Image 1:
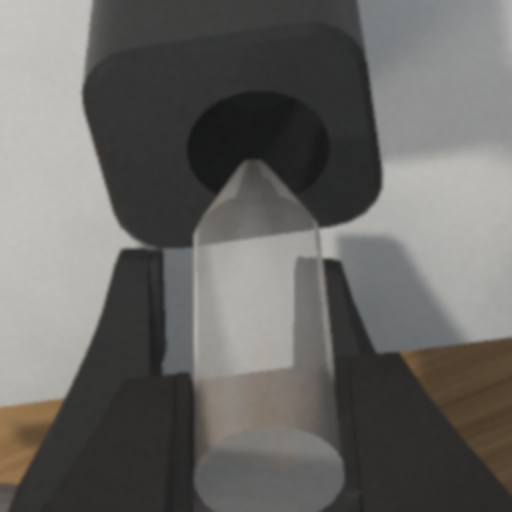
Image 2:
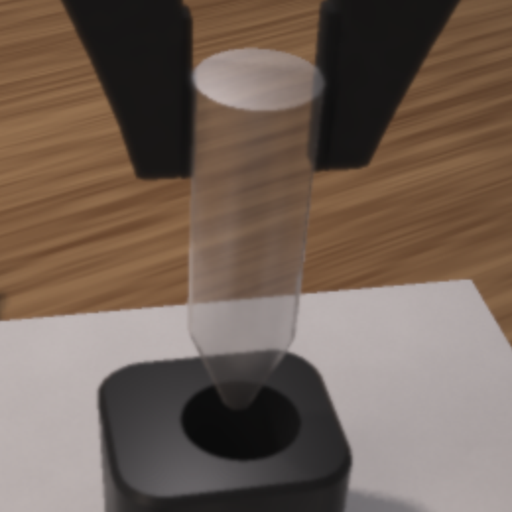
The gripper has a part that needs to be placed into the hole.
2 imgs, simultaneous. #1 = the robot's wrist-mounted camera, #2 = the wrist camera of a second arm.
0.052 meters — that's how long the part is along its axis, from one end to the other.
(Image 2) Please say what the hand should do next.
It's lined up and straight, so slide it straight in.
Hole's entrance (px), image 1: (258, 149)
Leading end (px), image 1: (253, 171)
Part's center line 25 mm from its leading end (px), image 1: (260, 302)
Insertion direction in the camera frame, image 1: [-0.03, -0.61, 0.79]
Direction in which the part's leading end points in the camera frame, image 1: [-0.03, -0.62, 0.78]
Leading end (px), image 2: (237, 401)
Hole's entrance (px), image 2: (240, 419)
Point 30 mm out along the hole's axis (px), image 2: (250, 256)
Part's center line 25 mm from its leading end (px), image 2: (246, 265)
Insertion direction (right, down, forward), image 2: [-0.03, 0.67, 0.74]
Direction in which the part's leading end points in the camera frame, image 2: [-0.03, 0.66, 0.75]
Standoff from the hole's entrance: 4.2 mm
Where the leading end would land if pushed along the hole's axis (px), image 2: (235, 421)
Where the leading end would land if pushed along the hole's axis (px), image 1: (252, 152)
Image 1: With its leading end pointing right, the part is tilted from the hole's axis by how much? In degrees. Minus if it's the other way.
0
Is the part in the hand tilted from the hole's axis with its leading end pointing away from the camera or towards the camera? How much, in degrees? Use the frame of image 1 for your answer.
1° towards
